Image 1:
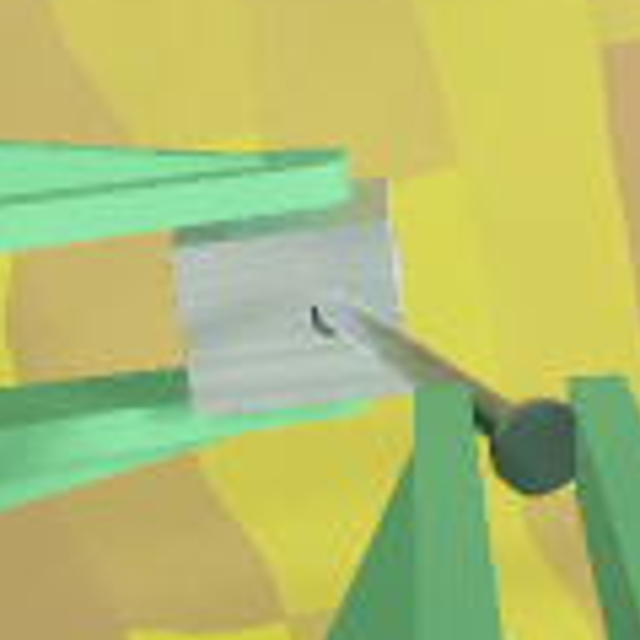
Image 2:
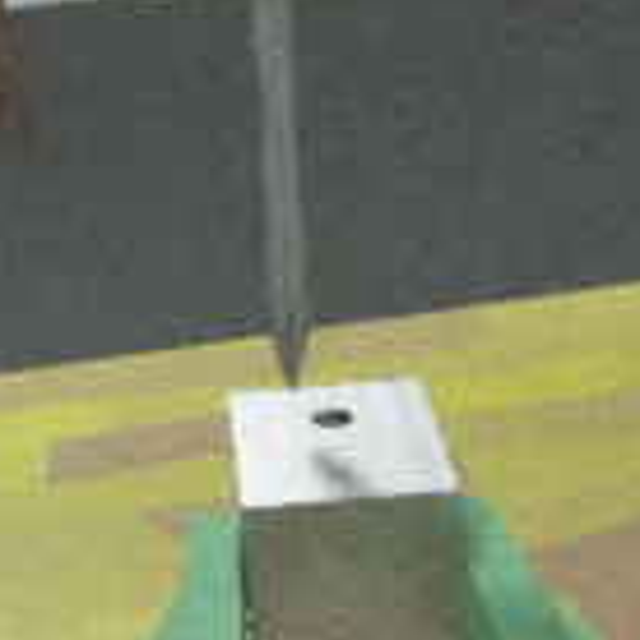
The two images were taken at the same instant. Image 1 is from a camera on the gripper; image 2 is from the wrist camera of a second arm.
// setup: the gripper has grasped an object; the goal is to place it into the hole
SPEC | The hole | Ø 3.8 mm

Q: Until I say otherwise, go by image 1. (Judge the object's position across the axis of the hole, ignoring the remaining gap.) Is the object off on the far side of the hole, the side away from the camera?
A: No
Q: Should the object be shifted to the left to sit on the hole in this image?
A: No
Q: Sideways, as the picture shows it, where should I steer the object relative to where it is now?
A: Further right
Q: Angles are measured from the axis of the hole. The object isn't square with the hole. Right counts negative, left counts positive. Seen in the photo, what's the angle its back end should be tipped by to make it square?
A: 22.9°
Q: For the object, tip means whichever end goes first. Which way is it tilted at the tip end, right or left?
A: left
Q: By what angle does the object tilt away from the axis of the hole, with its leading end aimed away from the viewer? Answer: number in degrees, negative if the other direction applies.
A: +3.2
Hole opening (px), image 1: (330, 316)
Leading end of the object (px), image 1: (315, 294)
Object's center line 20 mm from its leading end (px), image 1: (404, 355)
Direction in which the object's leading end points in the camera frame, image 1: [-0.33, -0.19, 0.92]
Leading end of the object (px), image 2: (292, 393)
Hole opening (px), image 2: (331, 418)
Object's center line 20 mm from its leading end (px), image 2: (279, 152)
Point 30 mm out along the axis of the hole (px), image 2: (312, 70)
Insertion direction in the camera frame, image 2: [0.09, 0.92, 0.38]
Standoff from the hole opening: 3.0 mm
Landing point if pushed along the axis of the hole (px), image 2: (295, 426)
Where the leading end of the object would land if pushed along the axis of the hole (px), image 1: (316, 285)
